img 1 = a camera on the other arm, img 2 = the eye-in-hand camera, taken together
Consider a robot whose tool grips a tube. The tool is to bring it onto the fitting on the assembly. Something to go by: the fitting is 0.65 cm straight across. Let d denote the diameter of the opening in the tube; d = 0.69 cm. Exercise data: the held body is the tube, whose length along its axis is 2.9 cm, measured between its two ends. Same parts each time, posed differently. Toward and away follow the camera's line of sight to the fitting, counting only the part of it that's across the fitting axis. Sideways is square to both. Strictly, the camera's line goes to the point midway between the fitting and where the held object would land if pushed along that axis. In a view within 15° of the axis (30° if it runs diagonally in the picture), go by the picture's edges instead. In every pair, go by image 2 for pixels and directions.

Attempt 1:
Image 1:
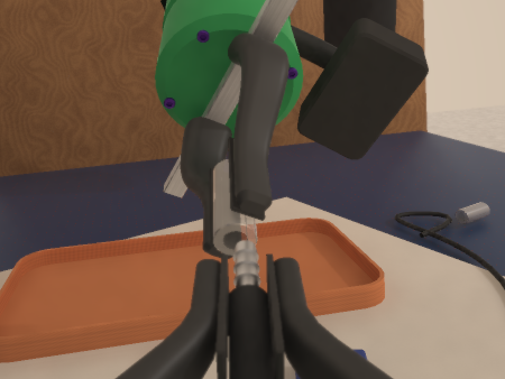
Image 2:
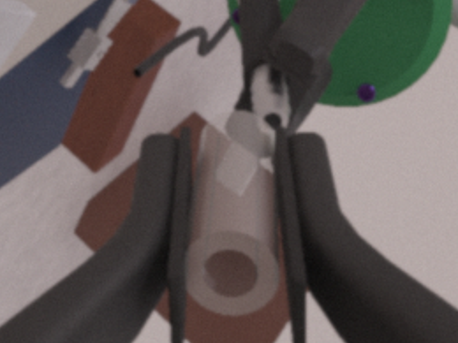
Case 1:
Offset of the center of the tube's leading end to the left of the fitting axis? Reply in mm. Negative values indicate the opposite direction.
6
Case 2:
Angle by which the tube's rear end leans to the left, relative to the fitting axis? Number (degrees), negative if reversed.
3
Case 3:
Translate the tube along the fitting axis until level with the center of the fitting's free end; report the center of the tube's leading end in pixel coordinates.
(237, 120)

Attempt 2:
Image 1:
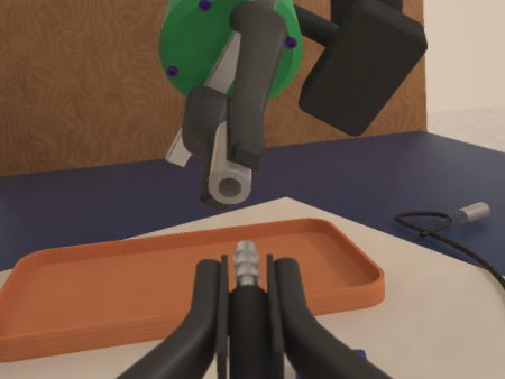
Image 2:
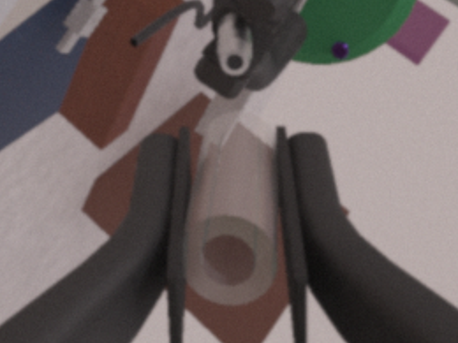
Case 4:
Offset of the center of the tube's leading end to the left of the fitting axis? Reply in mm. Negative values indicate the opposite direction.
-1
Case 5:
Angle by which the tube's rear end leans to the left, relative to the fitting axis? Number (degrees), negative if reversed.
4
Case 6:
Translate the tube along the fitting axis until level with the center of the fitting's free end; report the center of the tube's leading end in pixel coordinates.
(239, 85)

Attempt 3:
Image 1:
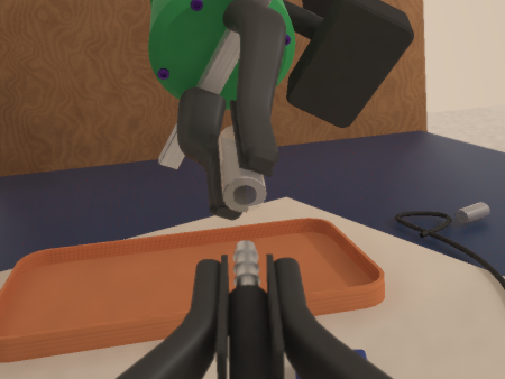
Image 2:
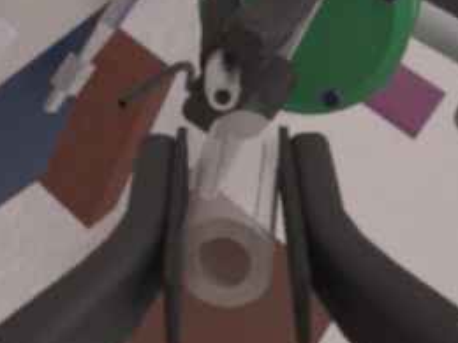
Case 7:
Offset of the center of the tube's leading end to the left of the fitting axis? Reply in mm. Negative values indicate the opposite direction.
-3
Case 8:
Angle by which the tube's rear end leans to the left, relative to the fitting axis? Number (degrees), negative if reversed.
7
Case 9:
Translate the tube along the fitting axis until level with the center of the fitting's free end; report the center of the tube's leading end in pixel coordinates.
(242, 103)

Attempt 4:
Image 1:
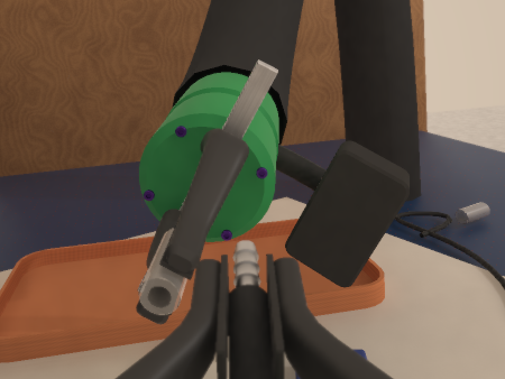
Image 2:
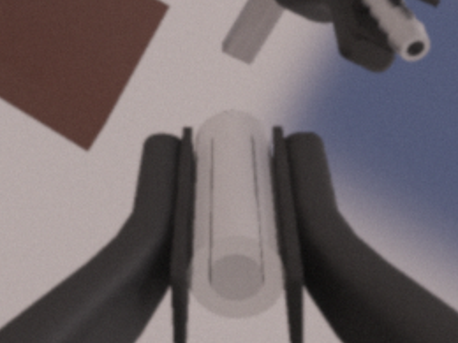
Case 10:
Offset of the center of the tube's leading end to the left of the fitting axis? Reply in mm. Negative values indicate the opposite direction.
33
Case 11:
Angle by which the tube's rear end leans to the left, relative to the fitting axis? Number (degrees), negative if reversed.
7
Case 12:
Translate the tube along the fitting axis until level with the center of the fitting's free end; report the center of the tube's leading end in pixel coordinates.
(229, 133)

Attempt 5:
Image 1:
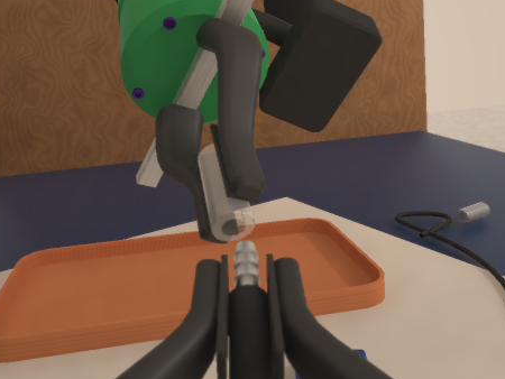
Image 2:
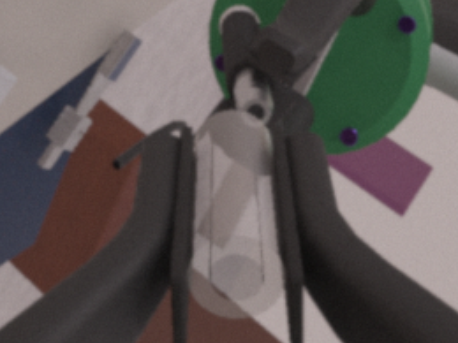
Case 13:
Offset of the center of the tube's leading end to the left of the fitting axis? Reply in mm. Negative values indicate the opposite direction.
5
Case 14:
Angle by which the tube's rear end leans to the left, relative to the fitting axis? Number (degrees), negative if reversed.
3
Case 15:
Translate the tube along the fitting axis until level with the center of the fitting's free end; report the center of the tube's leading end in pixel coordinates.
(230, 119)
